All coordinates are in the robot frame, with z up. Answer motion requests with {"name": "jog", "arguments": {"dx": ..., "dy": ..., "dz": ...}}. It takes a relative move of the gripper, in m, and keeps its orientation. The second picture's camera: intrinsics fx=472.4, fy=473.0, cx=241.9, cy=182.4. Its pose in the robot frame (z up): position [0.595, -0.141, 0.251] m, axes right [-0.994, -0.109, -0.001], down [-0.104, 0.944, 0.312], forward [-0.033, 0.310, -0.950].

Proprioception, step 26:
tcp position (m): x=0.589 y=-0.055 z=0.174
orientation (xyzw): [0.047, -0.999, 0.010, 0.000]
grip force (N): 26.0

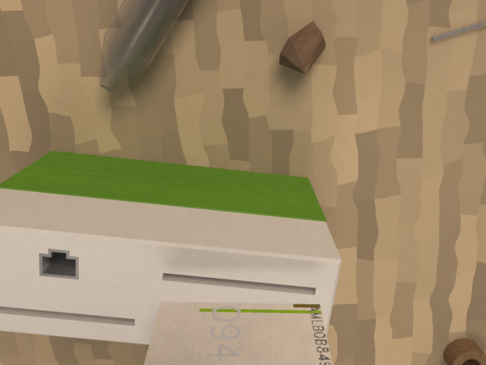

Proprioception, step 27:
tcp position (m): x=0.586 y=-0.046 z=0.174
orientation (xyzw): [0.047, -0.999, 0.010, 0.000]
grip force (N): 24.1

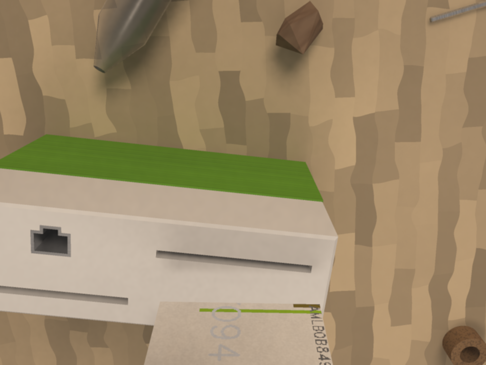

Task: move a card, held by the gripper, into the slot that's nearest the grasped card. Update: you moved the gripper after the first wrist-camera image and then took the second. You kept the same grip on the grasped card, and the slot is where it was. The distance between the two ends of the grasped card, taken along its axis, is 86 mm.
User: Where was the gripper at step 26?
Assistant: x=0.589 y=-0.055 z=0.174
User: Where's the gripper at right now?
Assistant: x=0.586 y=-0.046 z=0.174
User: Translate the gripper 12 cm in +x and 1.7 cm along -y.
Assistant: {"name": "jog", "arguments": {"dx": 0.120, "dy": -0.017, "dz": 0.000}}
